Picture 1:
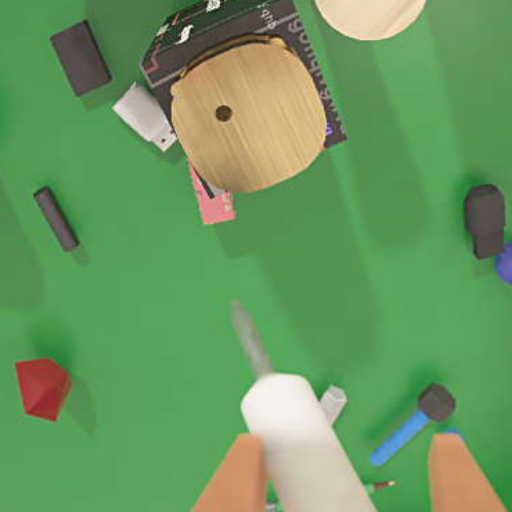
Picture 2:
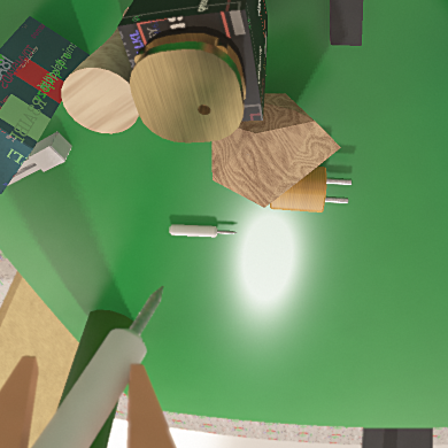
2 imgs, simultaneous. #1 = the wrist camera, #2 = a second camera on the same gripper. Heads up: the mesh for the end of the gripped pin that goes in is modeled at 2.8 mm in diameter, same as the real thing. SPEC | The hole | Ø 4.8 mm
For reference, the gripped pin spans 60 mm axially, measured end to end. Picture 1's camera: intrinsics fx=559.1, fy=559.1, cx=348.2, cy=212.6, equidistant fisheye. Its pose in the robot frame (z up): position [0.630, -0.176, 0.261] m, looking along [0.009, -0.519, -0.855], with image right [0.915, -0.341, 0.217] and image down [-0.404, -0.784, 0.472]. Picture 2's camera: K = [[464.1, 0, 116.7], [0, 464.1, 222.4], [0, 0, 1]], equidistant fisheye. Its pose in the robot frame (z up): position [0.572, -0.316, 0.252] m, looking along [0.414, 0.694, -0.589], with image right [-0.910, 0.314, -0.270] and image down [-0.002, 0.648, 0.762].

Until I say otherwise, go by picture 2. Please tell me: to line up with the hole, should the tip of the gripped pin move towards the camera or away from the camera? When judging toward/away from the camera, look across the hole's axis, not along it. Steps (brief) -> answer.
Picture 2: tip at x=162, y=286, hole at x=204, y=109
Picture 1: tip at x=232, y=298, hole at x=223, y=113
Let g be the gap along the axis, d the offset away from picture 2's camera, and s the offset to the right in picture 2
s ≈ 0.5 mm
In picture 2 it looks 44.1 mm out along the axis: 0.61 g + 0.79 d = 44.1
In picture 1 it looks 27.4 mm out along the axis: 0.31 g - 0.95 d + 0.02 s = 27.4
Solving: g = 77.1 mm, d = -3.7 mm
So: Away
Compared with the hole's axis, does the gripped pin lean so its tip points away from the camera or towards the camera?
Away
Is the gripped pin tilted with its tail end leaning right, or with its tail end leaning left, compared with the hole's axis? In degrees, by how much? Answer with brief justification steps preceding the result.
Tip at x=162, y=286
30 mm back along its center line: x=104, y=380
If it were straight, that would be at x=132, y=399
The difference has a component of 31.2 px left
At about 4.63 px/mm, that's 31.2 / 4.63 = 6.7 mm
Its tail end leans asin(6.7 / 30) = 13° that way, so its tip points right
So: Left, 13°
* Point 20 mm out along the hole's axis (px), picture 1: x=224, y=139
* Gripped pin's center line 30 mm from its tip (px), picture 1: x=308, y=467
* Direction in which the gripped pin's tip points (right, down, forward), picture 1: [-0.42, -0.57, 0.70]
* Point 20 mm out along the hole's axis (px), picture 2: x=195, y=145
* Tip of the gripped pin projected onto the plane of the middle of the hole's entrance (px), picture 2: x=207, y=102
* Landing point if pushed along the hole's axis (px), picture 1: x=222, y=126
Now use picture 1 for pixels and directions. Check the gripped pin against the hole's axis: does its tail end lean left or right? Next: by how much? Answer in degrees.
Right, 13°
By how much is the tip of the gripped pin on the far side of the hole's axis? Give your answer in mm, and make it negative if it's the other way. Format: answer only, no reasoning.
+3.6
